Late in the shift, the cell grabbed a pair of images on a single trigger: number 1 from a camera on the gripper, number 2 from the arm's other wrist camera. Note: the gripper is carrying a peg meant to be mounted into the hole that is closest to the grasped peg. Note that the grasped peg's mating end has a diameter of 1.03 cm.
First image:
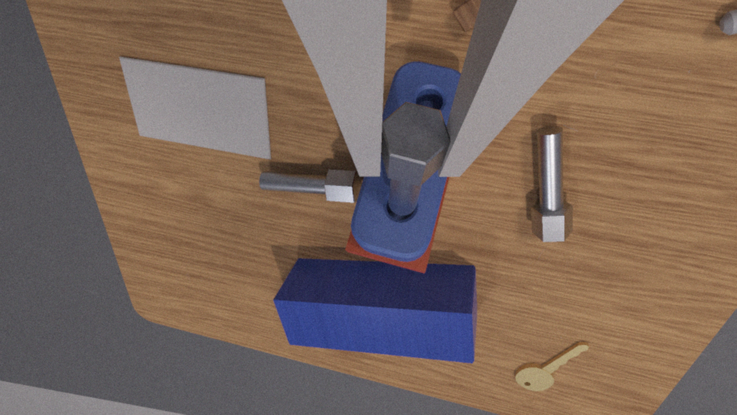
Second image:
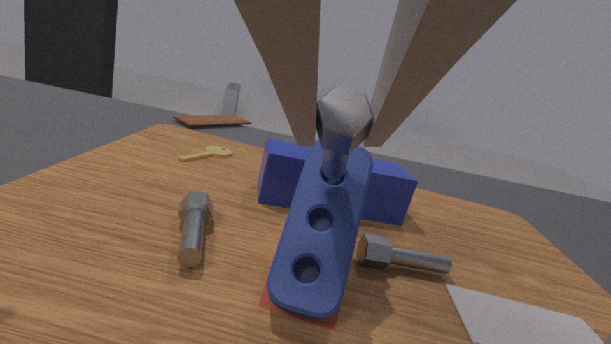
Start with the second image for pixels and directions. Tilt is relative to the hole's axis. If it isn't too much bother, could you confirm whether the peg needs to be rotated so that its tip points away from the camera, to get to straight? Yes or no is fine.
No
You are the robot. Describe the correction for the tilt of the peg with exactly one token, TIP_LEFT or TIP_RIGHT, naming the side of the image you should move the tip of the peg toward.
TIP_LEFT
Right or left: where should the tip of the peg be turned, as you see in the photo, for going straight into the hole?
left
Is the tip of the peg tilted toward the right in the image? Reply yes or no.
yes
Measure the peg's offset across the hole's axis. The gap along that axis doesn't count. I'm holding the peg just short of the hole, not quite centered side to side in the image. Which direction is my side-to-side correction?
Rightward.
